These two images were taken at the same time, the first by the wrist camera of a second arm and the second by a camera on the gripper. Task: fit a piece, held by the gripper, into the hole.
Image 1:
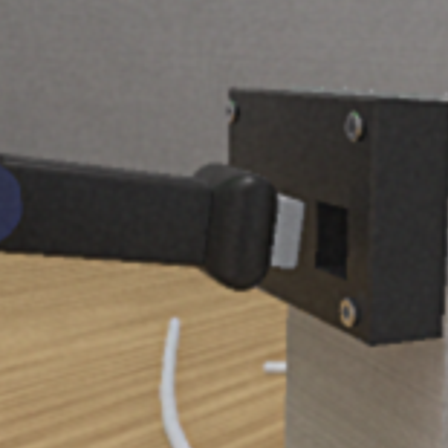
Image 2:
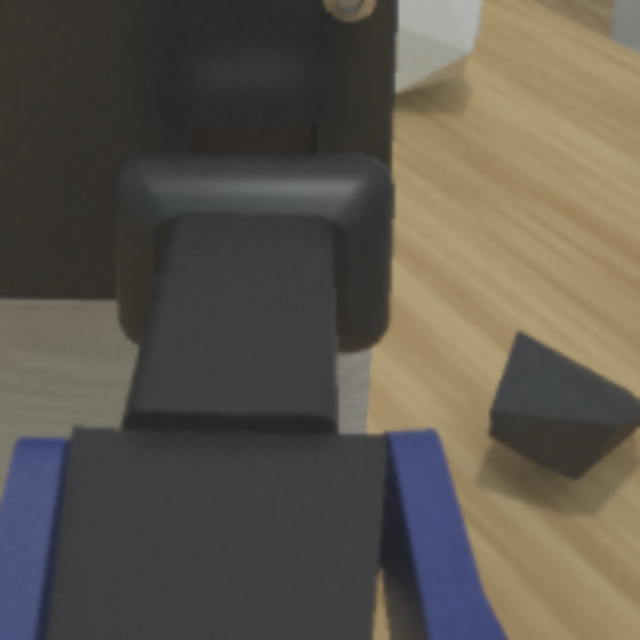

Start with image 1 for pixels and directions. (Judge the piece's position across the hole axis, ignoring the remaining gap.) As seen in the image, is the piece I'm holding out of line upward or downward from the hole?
upward
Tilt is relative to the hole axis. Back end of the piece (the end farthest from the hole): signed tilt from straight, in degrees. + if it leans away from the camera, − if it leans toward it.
3°
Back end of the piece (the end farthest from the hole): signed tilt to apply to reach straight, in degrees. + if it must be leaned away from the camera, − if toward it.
-3°
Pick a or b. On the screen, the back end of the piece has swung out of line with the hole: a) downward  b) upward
b
